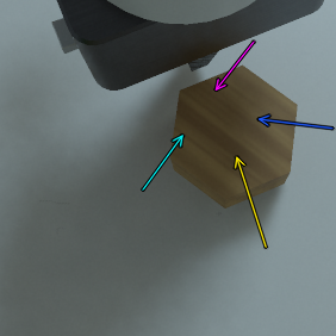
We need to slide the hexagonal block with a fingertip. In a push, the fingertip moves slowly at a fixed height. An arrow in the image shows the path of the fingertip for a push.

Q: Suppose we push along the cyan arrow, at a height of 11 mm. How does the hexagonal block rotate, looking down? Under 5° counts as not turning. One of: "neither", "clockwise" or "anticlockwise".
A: clockwise
